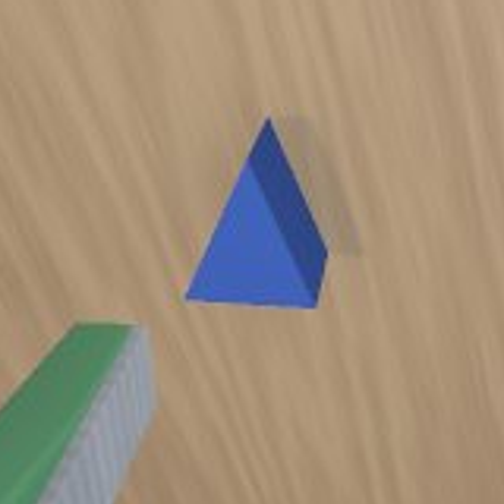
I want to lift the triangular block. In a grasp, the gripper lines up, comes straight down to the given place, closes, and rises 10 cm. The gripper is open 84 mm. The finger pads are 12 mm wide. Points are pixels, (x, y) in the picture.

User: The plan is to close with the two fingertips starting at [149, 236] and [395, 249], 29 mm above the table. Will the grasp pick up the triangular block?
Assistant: Yes.
